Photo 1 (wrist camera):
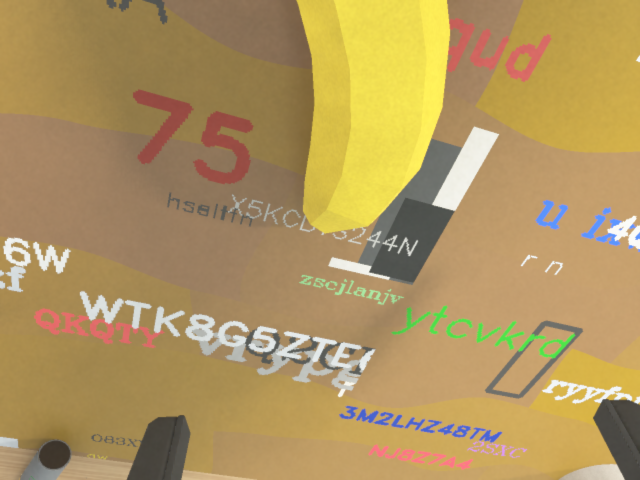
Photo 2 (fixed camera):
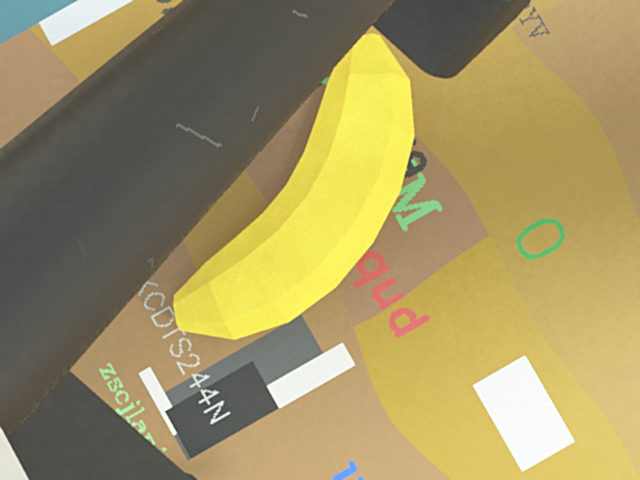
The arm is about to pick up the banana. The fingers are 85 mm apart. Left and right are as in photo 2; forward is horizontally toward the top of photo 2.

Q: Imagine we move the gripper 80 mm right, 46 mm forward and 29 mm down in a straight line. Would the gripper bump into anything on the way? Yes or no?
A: No
